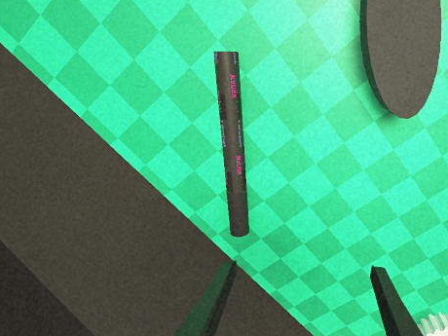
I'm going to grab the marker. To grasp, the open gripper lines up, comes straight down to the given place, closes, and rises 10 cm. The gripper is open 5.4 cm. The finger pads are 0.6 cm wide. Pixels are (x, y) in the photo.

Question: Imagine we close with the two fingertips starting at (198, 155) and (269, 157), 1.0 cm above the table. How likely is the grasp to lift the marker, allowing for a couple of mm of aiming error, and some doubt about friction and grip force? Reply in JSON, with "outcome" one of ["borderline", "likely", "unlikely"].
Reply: {"outcome": "borderline"}
